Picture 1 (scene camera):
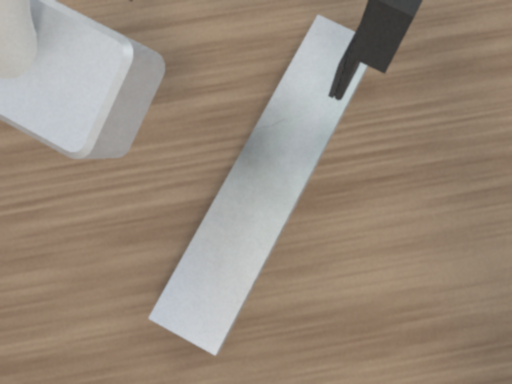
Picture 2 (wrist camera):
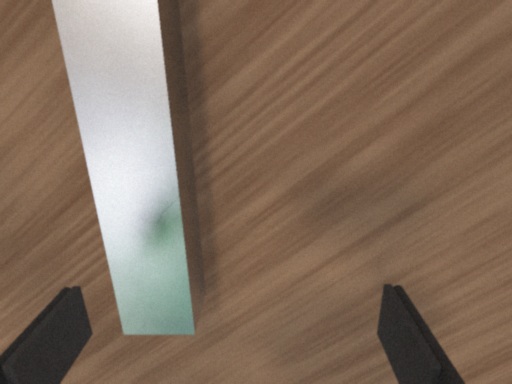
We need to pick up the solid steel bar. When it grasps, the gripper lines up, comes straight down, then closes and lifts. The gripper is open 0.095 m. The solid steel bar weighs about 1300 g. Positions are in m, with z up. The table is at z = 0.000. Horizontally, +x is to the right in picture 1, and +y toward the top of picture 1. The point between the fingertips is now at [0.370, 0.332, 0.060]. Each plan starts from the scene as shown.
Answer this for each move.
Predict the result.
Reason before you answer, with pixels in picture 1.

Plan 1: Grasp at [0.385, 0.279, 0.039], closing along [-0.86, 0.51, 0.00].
Open fingertips: [181, 110] and [365, 214]
Their height above the table: 0.039 m
Way in: clear.
Between the pads: nothing. They close 0.010 m short of it.
Answer: The fingers miss it, and close on air.

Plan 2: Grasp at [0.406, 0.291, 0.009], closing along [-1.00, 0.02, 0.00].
Open fingertips: [216, 153] and [405, 158]
Their height above the table: 0.009 m
Way in: clear.
The fingers overlap it by 0.020 m from their tips.
Width at the pads: 0.048 m
Once gripped, the pads press on it about 25° from head-on.
Weight: about 1300 g
Center of mass: [269, 180], 0.016 m horizontally from the middle of where it's gripped
That's more twist than the pads can resist.
Answer: It swings in the fingers, since they grip too far from its center of mass.

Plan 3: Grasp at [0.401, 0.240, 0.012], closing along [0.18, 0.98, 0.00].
Open fingertips: [288, 359] and [319, 162]
Their height above the table: 0.012 m
Way in: a finger hits the solid steel bar at [322, 151].
Answer: A finger hits the solid steel bar on the way in.
